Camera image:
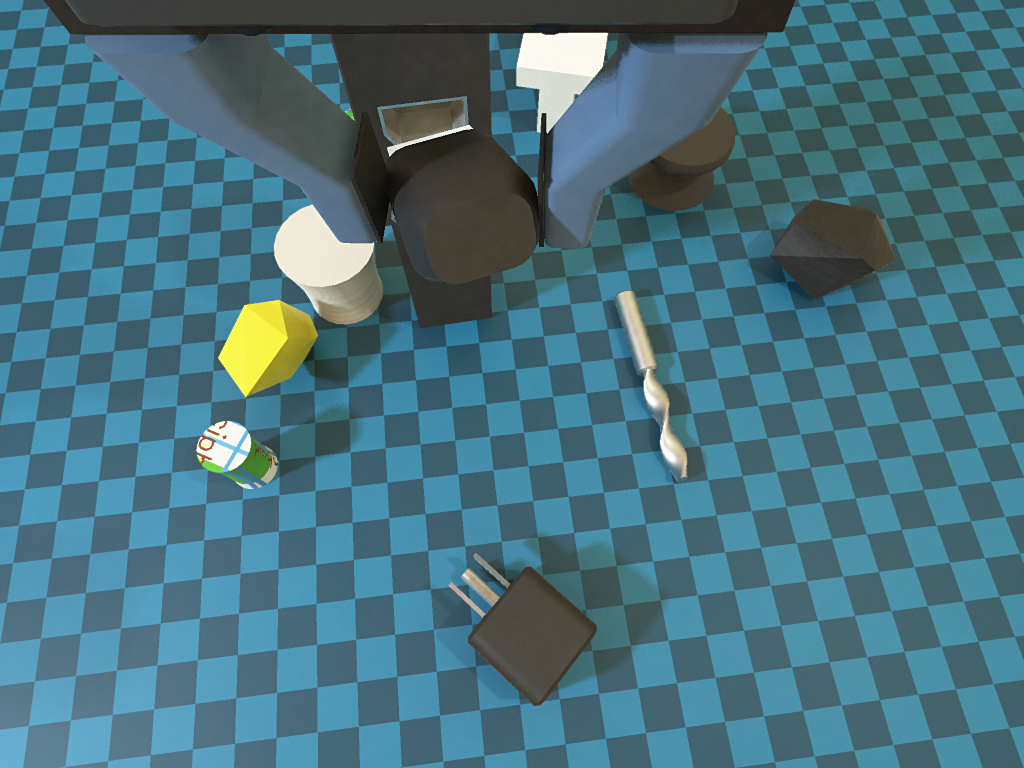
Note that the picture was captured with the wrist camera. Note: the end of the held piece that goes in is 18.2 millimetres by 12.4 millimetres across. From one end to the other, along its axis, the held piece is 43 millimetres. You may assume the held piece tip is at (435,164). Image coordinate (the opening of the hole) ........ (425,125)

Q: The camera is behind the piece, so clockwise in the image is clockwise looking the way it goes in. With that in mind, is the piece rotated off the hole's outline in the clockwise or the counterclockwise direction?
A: It's rotated off in the counterclockwise direction.

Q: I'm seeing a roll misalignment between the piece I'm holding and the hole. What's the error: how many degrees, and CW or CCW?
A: 3.8° CCW

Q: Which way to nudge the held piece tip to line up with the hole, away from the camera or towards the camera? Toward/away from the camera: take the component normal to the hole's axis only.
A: away

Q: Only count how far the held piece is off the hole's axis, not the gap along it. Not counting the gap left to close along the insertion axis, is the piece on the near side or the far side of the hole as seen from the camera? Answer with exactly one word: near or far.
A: near

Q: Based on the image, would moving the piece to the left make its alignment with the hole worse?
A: No

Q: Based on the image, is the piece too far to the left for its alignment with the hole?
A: No

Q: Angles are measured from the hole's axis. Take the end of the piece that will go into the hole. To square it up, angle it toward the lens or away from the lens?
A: Toward the lens

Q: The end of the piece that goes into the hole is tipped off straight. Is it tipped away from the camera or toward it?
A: away

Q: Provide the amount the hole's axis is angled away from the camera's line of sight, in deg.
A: 46.1 deg

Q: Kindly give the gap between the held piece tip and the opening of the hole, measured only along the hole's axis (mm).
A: 15 mm

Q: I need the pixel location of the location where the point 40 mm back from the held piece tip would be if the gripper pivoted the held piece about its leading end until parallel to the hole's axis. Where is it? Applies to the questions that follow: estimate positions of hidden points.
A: (461,326)

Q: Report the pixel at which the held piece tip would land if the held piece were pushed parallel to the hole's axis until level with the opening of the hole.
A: (427,111)
